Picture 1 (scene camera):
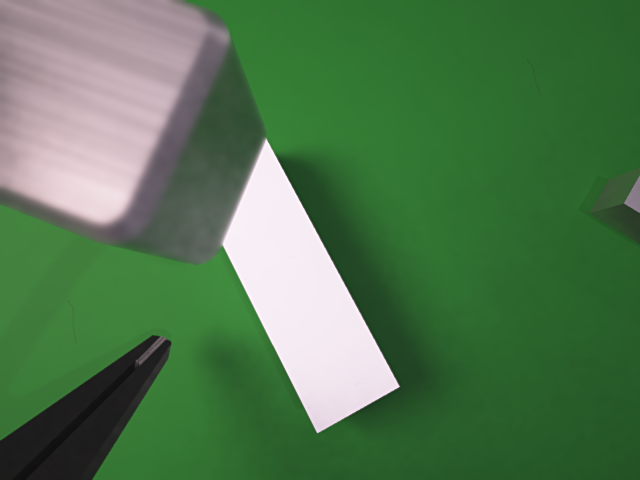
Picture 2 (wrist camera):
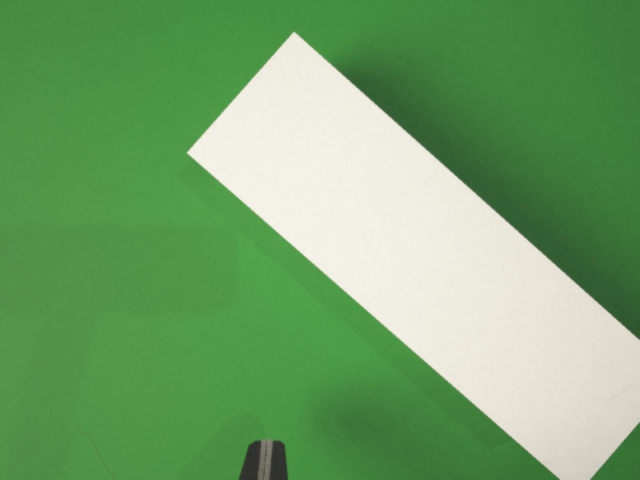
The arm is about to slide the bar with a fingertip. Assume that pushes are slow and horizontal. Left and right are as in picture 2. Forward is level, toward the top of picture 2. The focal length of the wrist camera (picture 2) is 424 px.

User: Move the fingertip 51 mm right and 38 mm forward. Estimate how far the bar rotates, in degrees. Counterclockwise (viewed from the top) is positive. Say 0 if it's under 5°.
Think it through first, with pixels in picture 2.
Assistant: The push goes from [268, 449] to [462, 301].
In picture 2, it goes mostly right.
The center of mass is at [421, 262]. Projected to the push's height, it's at [426, 263].
The push's line passes below the center of mass.
Pushing right, below the center of mass, turns it counterclockwise.
Answer: 20
